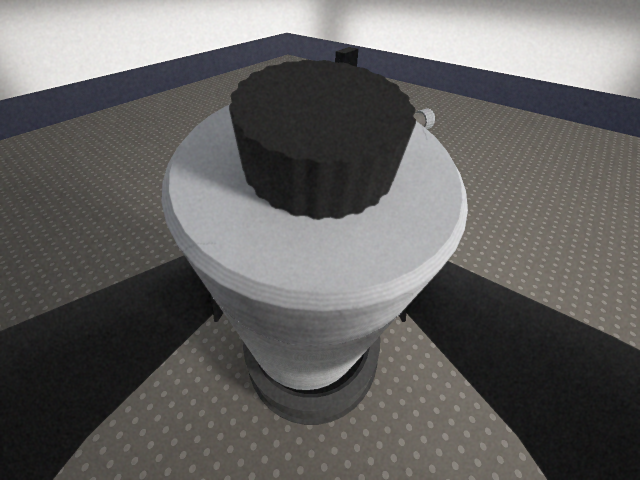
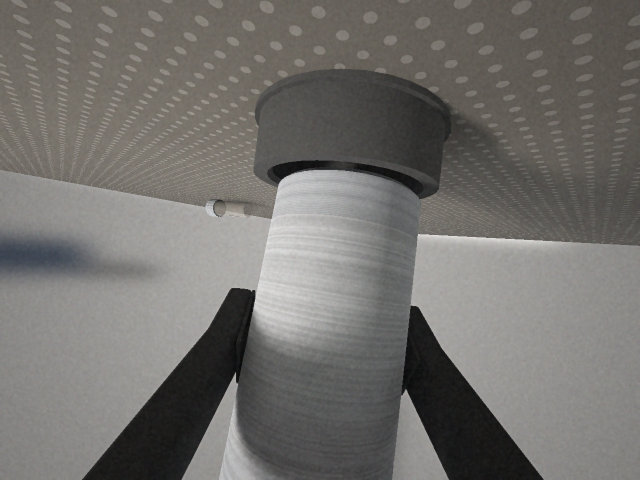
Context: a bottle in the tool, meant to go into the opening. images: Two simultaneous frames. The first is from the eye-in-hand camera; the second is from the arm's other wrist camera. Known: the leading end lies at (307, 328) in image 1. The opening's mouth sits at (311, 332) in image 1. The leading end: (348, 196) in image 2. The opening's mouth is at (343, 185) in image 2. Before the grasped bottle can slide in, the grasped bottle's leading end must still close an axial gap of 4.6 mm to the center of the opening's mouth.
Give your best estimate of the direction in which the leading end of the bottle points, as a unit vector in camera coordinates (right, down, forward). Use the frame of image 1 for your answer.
[-0.06, 0.56, 0.82]
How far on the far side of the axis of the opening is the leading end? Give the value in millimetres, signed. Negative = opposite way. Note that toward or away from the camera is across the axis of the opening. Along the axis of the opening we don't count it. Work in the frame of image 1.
+0.4
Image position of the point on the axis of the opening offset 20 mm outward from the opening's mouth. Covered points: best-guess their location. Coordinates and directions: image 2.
(337, 231)
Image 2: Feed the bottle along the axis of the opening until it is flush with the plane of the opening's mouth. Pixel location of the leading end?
(349, 186)
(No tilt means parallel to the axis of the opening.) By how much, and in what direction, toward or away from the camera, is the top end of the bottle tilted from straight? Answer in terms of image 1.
9° toward the camera
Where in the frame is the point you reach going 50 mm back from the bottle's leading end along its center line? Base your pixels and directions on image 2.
(329, 314)
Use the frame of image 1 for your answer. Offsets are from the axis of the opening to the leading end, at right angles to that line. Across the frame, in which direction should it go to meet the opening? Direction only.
right
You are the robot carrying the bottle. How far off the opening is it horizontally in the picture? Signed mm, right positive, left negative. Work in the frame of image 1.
-2.6 mm
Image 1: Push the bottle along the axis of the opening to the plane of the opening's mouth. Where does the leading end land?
(307, 331)
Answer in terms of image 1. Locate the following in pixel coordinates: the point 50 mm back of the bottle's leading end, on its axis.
(309, 291)
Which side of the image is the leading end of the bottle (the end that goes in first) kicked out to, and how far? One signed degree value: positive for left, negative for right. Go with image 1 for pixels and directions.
3°
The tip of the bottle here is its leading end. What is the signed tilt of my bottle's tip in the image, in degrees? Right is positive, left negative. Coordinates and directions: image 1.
-3°
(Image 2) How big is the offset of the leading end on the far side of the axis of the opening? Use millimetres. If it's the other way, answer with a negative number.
+0.6
